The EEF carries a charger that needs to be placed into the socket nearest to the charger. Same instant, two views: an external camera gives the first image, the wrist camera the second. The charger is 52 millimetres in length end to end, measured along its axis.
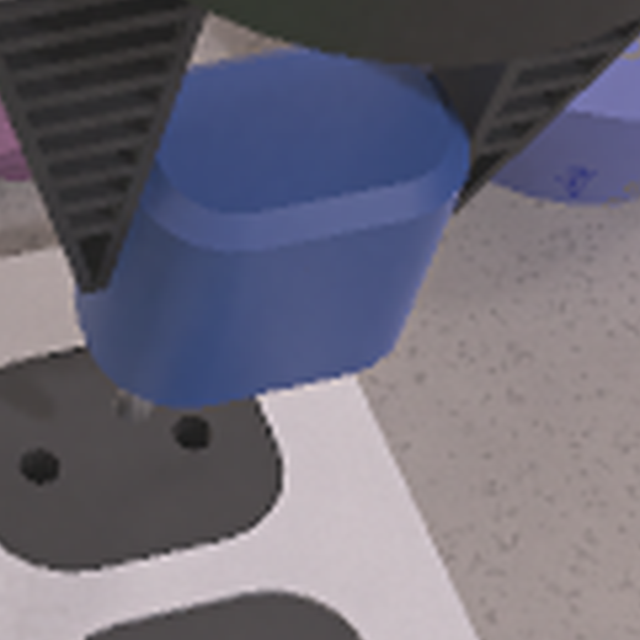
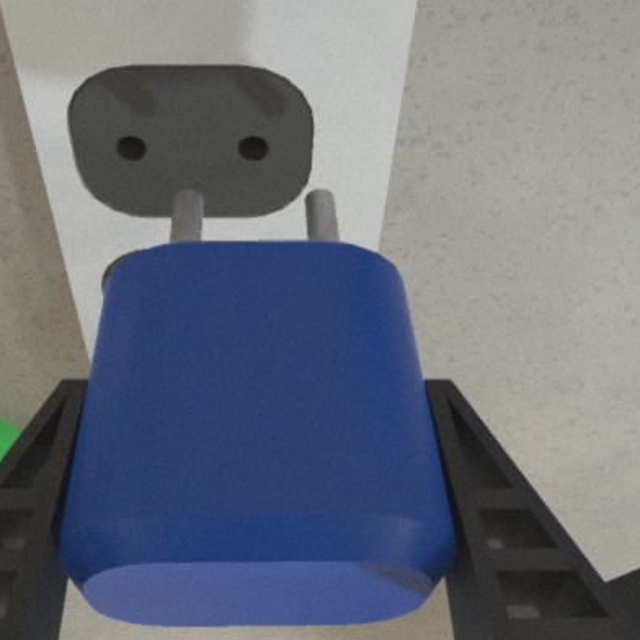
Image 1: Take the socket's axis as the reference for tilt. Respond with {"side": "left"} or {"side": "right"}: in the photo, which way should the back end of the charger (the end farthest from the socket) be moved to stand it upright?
{"side": "left"}
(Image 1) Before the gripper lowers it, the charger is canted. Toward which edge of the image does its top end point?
Right
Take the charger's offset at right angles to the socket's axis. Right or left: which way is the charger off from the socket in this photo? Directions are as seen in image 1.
It's off to the right.
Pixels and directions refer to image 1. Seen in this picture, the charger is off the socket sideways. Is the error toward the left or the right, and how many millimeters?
Toward the right, 8.9 mm
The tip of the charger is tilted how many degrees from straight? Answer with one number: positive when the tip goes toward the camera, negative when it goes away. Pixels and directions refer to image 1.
-2°
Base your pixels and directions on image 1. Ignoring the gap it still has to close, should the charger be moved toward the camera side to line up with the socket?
Yes
